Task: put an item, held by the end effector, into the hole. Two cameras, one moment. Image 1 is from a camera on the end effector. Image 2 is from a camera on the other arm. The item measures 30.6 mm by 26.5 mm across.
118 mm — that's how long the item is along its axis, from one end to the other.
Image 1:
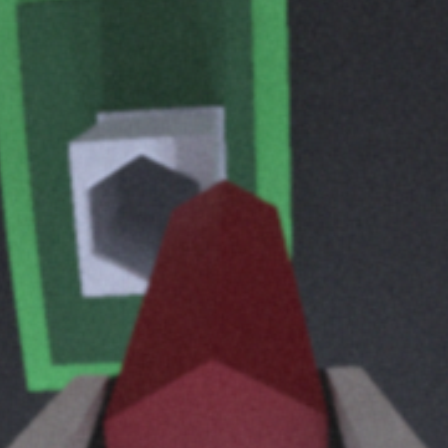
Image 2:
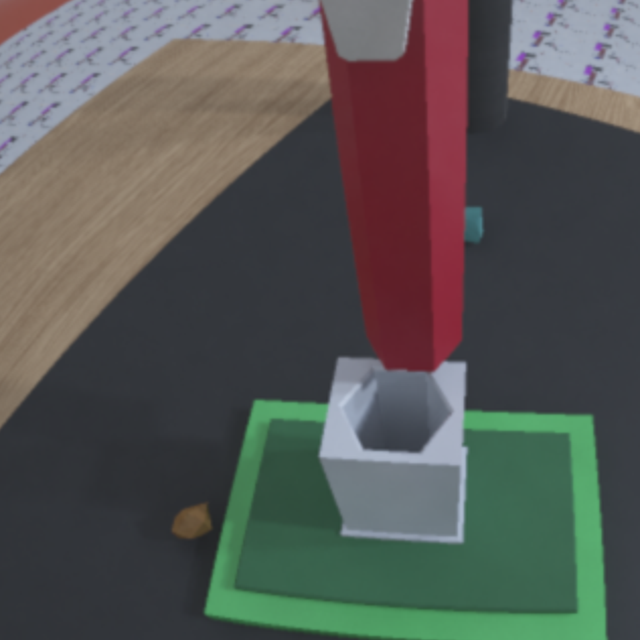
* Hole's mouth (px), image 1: [145, 217]
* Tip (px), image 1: [225, 237]
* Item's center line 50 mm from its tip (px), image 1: [223, 298]
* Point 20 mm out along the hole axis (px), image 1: [136, 235]
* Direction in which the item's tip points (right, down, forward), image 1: [-0.03, -0.43, 0.90]
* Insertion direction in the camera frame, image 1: [-0.03, -0.43, 0.90]
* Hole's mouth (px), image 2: [395, 408]
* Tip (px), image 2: [413, 337]
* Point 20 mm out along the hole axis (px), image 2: [390, 370]
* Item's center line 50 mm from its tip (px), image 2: [405, 215]
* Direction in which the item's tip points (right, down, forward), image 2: [0.02, 0.61, 0.79]
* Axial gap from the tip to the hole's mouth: 9 mm
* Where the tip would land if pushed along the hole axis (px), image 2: [414, 354]
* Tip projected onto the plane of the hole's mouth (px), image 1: [226, 229]
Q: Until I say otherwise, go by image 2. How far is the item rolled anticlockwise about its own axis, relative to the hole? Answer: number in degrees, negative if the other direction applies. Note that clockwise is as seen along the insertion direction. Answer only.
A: 0
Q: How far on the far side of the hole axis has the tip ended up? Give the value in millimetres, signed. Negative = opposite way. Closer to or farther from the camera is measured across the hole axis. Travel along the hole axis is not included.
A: 20
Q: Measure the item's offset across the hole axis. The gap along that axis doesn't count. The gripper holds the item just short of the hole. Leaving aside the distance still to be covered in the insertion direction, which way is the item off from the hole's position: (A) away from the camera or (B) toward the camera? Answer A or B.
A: A
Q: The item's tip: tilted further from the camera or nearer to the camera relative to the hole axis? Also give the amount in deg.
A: 0°
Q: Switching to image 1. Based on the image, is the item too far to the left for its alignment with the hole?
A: No
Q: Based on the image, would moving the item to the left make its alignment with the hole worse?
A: No
